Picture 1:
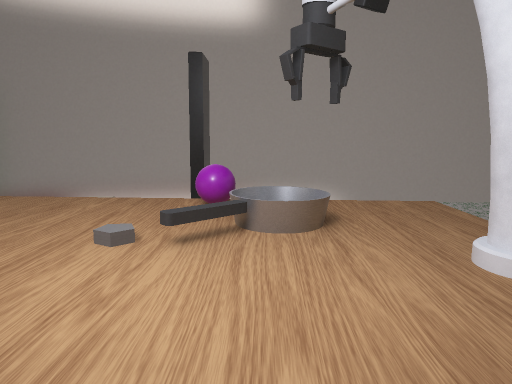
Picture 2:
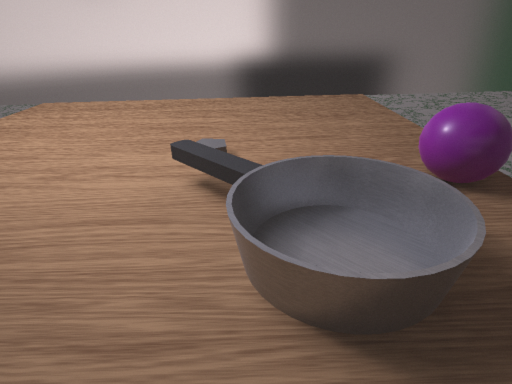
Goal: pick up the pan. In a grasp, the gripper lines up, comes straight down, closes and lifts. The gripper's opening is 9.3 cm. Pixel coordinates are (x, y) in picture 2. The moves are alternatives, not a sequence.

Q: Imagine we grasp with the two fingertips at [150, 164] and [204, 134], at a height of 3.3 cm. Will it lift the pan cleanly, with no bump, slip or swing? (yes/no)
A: no

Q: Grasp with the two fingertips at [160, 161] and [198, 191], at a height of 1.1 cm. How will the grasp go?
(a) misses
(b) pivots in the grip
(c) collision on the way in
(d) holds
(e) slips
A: c
